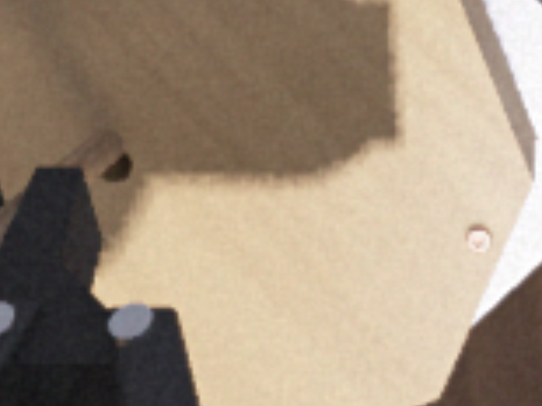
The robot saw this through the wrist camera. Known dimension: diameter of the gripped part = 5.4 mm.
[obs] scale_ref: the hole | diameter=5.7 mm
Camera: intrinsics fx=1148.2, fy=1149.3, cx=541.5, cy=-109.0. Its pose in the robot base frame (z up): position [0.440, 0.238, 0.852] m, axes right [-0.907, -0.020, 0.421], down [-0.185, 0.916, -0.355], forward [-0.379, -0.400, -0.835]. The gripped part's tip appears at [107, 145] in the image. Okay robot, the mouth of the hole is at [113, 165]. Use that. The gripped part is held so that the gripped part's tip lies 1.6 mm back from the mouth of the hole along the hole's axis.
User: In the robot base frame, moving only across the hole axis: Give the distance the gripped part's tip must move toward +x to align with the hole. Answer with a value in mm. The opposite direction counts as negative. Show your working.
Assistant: Move to the right ≈ 0.1 mm, along [-0.90, -0.01, 0.44]
Move toward the bottom of the picture ≈ 3.8 mm, along [-0.22, 0.88, -0.42]
x: 0.1 × -0.9 + 3.8 × -0.22 = -0.9 mm
Final answer: -0.9
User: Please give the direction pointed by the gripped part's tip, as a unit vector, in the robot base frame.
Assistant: [-0.34, -0.47, -0.82]
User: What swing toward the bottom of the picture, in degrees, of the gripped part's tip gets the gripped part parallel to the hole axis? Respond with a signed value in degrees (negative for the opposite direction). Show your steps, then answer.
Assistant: Tip at [107, 145]
30 mm back along its center line: [27, 211]
If it were straight, that would be at [17, 213]
The difference has a component of 1.6 px toward the top of the picture
At about 7.35 px/mm, that's 1.6 / 7.35 = 0.2 mm
Its back end leans asin(0.2 / 30) = 0° that way
Final answer: 0
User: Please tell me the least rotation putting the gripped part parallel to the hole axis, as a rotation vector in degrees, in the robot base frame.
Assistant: [-1, 2, -1]
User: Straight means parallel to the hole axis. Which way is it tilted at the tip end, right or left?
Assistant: left
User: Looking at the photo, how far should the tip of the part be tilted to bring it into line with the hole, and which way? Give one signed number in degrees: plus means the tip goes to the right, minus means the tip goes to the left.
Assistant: 3°
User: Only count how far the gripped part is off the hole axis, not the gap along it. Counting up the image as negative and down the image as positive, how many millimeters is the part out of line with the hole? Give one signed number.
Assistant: -3.8 mm
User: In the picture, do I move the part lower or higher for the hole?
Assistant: Move it lower in the picture.
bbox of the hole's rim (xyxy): [95, 147, 130, 182]
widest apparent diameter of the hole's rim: 36 px
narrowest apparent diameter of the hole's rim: 34 px
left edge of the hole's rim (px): [95, 165]
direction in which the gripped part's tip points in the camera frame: [-0.02, -0.08, 1.00]
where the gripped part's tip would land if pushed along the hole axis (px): [111, 142]
